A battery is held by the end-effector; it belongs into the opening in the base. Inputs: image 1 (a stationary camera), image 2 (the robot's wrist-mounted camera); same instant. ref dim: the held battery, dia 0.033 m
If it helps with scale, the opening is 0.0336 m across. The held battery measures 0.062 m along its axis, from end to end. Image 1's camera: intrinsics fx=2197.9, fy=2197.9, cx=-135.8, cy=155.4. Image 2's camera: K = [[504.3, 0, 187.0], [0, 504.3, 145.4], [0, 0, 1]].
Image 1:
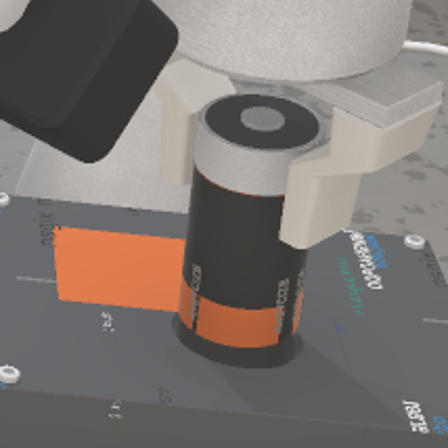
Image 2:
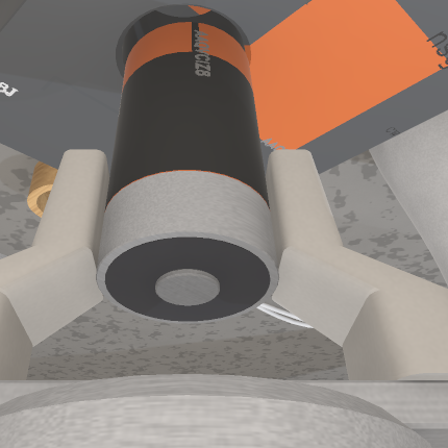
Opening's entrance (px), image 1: (237,334)
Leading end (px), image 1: (238,314)
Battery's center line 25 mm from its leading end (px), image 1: (247,237)
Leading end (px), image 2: (187,75)
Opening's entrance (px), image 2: (183,60)
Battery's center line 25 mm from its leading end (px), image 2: (187,142)
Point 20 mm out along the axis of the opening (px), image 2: (183,115)
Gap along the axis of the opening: 6 mm
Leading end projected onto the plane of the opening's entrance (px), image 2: (187,61)
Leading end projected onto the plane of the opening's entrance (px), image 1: (234,332)
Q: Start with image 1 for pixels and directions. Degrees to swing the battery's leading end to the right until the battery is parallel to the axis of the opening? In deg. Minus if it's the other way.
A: -3
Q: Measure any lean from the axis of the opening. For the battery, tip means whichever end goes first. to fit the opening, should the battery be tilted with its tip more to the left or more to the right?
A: left
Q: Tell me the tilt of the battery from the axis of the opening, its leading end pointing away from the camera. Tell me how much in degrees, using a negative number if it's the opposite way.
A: 5
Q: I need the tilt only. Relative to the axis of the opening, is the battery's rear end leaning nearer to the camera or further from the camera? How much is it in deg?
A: Nearer, 5 deg
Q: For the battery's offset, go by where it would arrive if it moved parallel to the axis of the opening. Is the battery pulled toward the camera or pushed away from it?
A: pushed
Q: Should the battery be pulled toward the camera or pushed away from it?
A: pulled
